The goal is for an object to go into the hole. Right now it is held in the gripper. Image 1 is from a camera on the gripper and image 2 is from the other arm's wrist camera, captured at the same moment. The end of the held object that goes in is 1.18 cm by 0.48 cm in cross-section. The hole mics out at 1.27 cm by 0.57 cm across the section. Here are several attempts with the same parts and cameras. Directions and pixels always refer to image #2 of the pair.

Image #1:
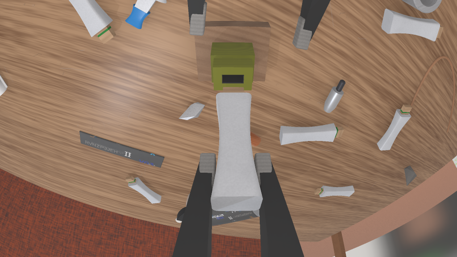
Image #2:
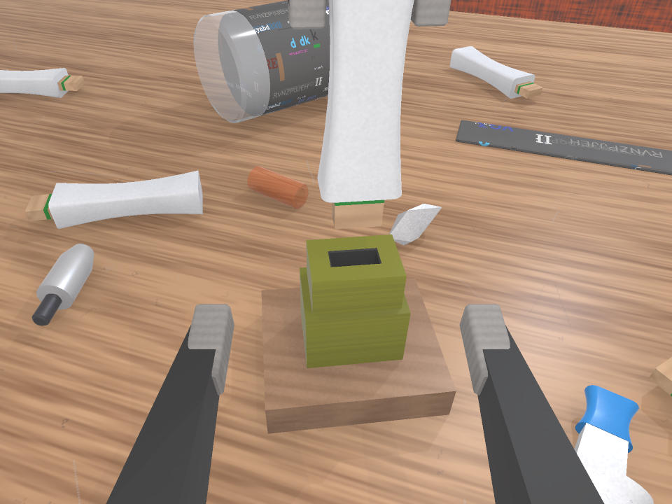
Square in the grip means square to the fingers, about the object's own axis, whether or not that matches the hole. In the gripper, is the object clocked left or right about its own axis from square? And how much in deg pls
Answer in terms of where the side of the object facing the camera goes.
0.0°
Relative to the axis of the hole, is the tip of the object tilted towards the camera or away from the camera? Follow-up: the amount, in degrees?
0.0°
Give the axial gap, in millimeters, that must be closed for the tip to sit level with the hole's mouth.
11.6 mm

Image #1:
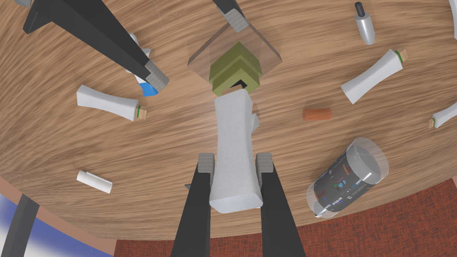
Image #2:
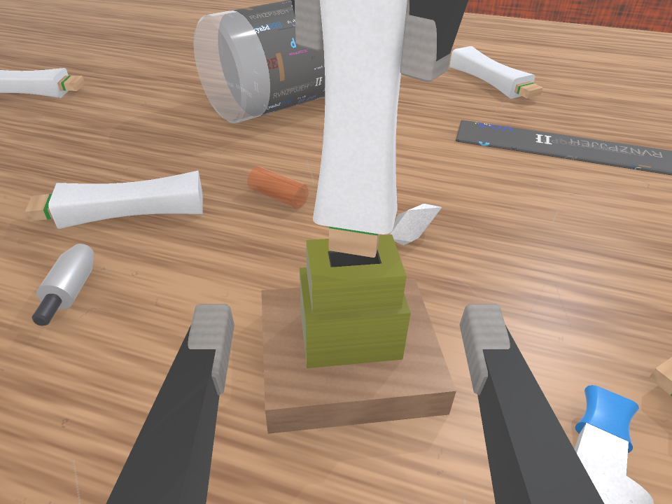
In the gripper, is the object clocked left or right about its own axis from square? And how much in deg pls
Right, 24.3°
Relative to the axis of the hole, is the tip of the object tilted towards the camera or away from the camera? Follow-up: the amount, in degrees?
0.0°
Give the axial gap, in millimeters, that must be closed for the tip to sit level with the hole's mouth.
6.3 mm
